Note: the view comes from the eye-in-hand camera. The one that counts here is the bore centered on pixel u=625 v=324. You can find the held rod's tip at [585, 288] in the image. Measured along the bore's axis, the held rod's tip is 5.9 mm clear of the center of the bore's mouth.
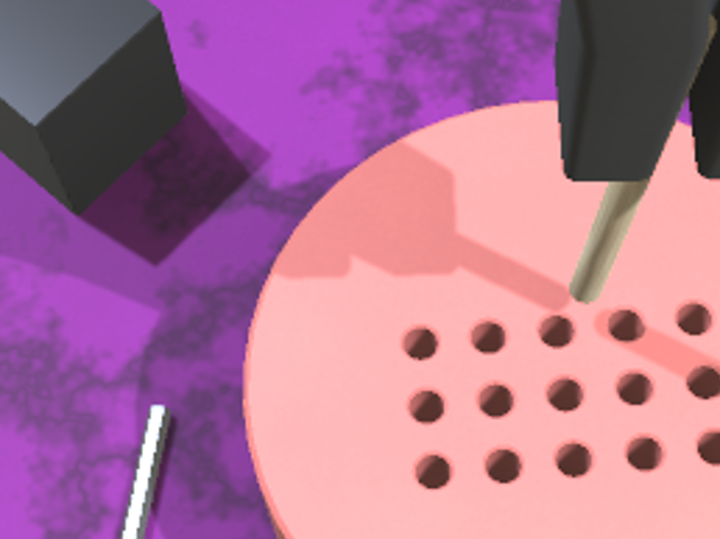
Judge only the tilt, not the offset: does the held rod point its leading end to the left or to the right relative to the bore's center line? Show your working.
Leading end at [585, 288]
20 mm back along its center line: [616, 213]
If it were straight, that would be at [606, 214]
The difference has a component of 8.4 px to the right
At about 8.3 px/mm, that's 8.4 / 8.3 = 1.0 mm
Its top leans asin(1.0 / 20) = 3° that way, so its leading end points to the left
=> Left

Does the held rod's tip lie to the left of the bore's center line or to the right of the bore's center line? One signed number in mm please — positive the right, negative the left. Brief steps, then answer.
Leading end at [585, 288], bore at [625, 324]
Gap along the axis ≈ 5.9 mm
Pushed straight in, it lands at [579, 307]
Its miss has a component of 48.8 px to the left
Scale that way ≈ 7.23 px/mm
Offset = 48.8 / 7.23 = 6.7 mm
=> -6.7

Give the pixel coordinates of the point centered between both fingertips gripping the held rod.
[668, 112]

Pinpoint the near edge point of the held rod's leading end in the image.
[580, 302]

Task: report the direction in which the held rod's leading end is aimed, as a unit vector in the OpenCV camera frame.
[0.01, 0.29, 0.96]

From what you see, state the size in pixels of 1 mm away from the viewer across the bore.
6.6

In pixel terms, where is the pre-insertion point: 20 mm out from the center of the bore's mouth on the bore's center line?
[651, 255]

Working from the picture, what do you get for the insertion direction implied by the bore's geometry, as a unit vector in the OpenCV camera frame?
[0.06, 0.28, 0.96]

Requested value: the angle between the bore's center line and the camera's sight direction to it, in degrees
27 degrees
